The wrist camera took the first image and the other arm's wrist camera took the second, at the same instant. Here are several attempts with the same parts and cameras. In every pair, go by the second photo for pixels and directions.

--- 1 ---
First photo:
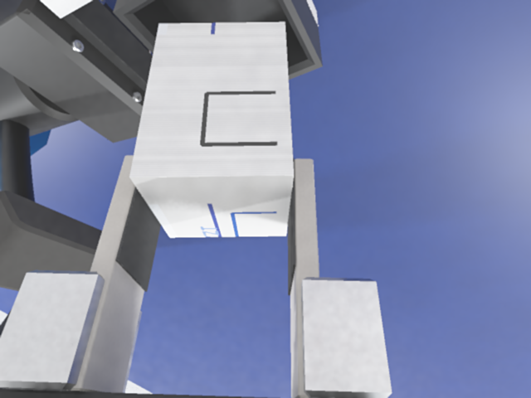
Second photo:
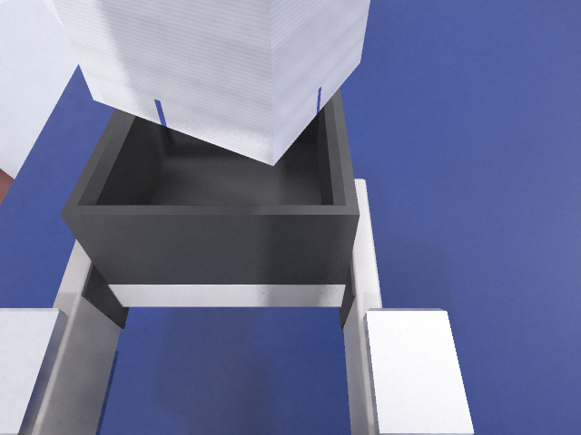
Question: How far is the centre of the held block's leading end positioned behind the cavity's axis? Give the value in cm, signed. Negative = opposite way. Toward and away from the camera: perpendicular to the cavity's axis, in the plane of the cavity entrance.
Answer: -0.14
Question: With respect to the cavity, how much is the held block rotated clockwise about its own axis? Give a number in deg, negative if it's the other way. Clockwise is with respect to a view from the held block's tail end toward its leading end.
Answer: 28
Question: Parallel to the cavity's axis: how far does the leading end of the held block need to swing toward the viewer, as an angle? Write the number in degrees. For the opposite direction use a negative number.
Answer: 0
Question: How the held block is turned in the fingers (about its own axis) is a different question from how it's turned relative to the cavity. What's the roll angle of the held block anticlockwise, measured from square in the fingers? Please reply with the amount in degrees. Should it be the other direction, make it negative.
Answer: 0
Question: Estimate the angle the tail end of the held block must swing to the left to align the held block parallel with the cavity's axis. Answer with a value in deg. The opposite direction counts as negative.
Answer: 1
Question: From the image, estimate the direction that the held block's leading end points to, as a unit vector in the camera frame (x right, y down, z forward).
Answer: [-0.02, 0.66, 0.75]

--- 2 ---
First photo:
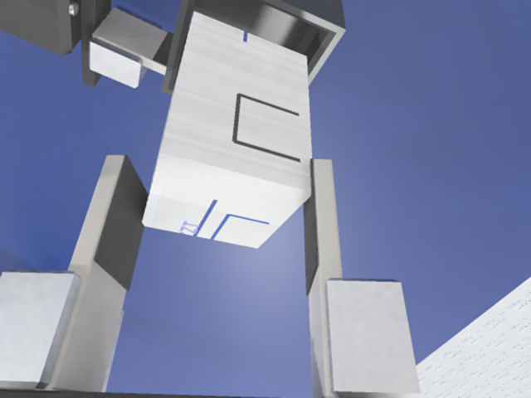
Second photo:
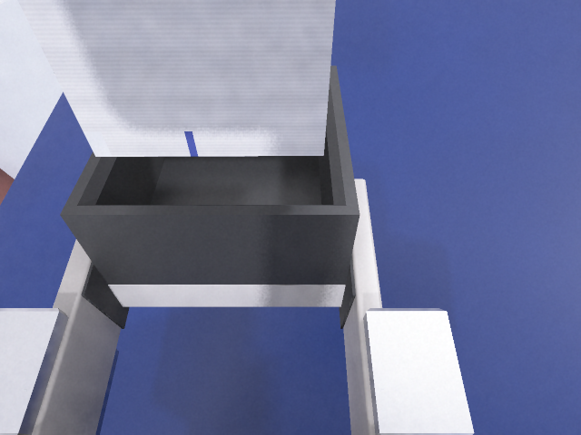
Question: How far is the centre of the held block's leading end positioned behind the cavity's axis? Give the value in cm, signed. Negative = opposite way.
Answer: -0.33
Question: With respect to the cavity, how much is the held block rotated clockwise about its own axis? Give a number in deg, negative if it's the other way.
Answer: 0
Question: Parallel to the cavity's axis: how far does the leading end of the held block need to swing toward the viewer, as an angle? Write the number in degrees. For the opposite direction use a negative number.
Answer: 0
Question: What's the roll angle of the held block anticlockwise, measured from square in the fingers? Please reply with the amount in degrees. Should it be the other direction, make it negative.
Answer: -23
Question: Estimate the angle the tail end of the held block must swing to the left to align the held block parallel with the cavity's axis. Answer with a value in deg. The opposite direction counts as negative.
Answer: 0
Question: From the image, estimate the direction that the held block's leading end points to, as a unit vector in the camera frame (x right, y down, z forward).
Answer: [0.01, 0.66, 0.75]

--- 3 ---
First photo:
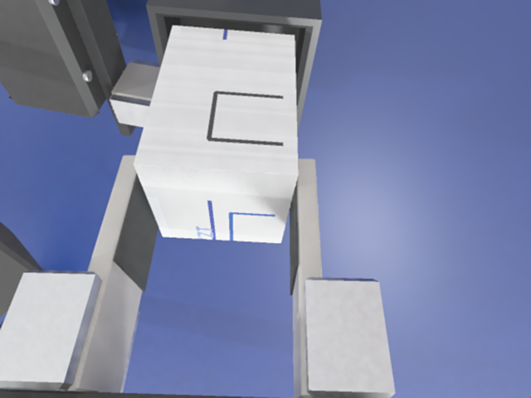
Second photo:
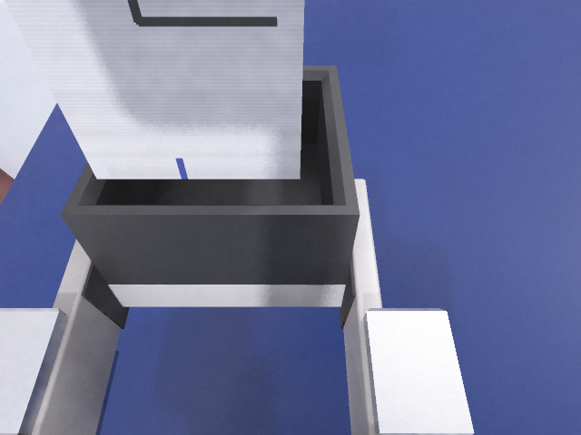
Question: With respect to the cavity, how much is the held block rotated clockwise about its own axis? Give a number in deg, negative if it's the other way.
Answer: 0
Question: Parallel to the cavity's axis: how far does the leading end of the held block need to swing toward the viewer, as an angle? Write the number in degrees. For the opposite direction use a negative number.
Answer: 0
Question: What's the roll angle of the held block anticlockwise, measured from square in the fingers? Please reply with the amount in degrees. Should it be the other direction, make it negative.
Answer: -4
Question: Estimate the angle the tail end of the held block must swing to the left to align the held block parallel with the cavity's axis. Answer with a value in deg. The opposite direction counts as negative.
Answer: 0
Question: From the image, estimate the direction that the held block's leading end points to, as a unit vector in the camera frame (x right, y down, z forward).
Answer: [0.00, 0.66, 0.75]
